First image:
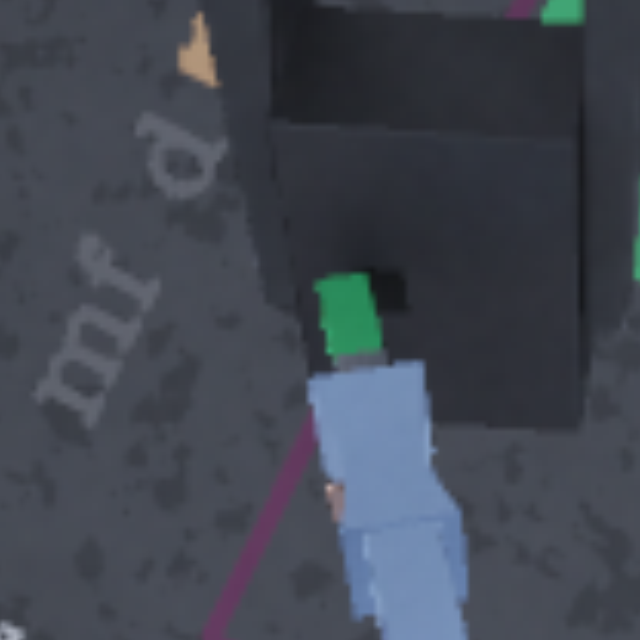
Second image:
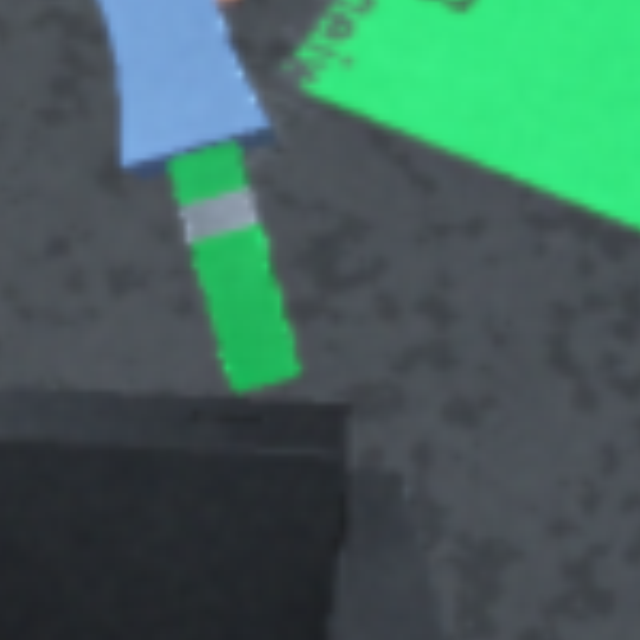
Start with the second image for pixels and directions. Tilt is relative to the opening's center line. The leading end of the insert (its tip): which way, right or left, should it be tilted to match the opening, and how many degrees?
Left, 18°
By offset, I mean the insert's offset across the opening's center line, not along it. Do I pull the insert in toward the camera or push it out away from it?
Push it out away from the camera, 1.5 mm.
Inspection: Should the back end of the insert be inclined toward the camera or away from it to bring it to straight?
The back end should be inclined 4° toward the camera.
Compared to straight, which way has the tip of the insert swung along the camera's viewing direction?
Toward the camera
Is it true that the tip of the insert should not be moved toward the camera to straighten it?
Yes
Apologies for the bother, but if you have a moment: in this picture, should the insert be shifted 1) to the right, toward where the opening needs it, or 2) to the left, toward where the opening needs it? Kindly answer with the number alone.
2
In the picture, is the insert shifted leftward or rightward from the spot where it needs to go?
It's shifted rightward.
